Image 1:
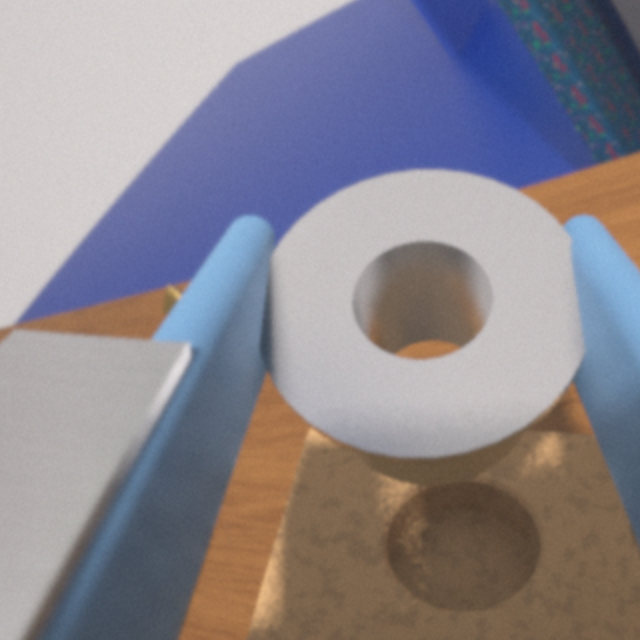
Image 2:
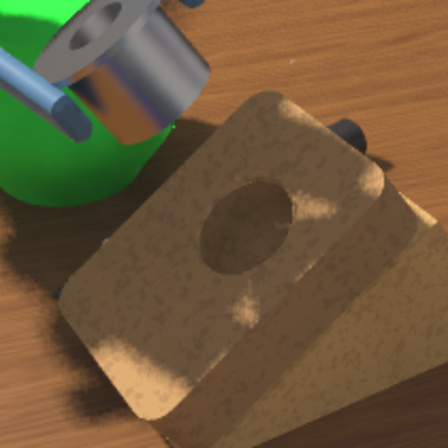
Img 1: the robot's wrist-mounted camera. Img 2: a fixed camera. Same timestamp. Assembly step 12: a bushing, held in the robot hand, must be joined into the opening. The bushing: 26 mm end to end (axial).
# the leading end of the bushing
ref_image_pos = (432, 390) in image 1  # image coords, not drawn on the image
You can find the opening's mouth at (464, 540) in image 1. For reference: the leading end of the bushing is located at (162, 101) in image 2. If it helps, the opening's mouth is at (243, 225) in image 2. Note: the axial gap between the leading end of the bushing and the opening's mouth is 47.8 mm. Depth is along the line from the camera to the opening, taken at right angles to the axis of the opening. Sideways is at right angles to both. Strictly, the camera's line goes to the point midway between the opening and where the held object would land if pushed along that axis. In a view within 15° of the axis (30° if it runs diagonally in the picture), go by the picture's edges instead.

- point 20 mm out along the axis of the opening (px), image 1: (470, 486)
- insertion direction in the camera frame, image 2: [0.51, 0.55, 0.66]
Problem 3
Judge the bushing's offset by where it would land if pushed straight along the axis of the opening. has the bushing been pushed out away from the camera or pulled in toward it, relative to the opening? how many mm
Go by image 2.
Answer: pushed out away from the camera, 2.1 mm
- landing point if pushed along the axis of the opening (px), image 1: (425, 544)
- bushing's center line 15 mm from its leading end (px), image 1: (426, 341)
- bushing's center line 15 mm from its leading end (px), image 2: (124, 57)
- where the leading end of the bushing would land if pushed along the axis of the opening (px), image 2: (258, 203)
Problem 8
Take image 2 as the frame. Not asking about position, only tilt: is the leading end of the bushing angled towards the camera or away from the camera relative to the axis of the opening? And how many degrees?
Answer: 15 degrees towards
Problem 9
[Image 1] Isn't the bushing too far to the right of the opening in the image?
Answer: No
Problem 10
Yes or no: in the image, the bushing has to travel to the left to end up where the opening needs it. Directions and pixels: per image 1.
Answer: No
